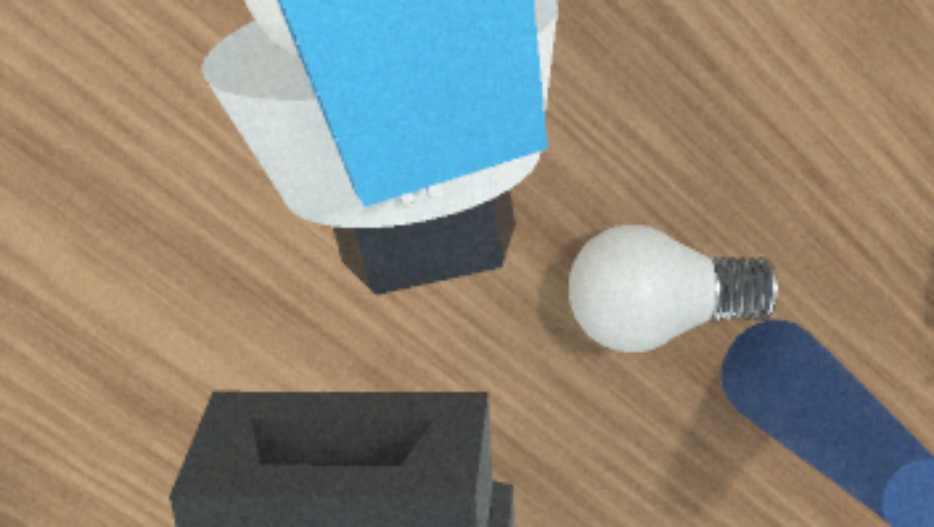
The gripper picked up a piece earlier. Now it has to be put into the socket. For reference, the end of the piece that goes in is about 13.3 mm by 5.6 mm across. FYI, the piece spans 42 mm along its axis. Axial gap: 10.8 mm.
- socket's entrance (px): [337, 441]
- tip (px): [435, 265]
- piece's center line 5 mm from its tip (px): [420, 203]
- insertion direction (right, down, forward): [-0.01, 0.83, 0.56]
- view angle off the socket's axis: 56°
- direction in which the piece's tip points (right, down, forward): [0.13, 0.82, 0.56]
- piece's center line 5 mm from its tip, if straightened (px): [430, 203]
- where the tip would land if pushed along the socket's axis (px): [444, 389]
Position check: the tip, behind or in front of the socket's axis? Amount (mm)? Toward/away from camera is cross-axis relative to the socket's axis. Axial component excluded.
behind, 5.7 mm
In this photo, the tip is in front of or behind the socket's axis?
behind
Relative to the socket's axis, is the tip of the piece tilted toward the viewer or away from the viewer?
toward
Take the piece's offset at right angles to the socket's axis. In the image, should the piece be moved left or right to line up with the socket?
Left
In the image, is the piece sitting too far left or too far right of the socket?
Right
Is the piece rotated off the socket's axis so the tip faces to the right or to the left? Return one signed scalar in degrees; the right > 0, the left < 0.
+8
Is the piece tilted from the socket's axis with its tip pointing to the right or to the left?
right
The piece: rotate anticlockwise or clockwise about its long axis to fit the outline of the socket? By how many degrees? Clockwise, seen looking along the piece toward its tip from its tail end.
clockwise, 12°
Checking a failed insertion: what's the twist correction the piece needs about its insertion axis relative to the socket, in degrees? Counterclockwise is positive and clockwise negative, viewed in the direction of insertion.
-12°
